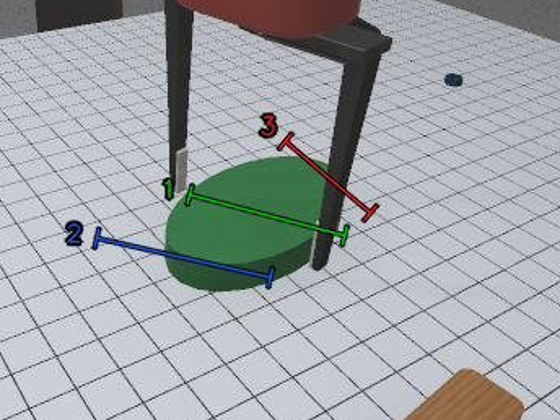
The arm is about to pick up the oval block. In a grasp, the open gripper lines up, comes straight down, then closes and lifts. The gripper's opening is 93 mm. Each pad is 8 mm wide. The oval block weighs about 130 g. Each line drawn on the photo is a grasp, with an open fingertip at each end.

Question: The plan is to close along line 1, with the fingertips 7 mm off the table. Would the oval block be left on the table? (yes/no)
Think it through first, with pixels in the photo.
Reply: Open fingertips: (189, 194) and (344, 235)
Way in: clear.
The fingers overlap it by 11 mm from their tips.
Width at the pads: 79 mm
Once gripped, the pads press on it about 10° from head-on.
Weight: about 130 g
Center of mass: (258, 216), 7 mm horizontally from the middle of where it's gripped
The pads can hold that.
Answer: no
